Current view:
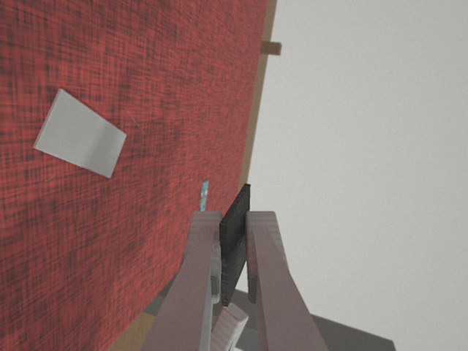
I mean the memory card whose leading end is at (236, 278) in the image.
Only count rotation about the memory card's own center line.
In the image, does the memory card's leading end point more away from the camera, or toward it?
Away
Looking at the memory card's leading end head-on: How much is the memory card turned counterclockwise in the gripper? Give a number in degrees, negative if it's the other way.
18.5
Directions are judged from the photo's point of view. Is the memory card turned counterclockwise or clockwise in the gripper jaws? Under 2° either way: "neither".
Clockwise
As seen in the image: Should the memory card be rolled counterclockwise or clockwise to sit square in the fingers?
Counterclockwise
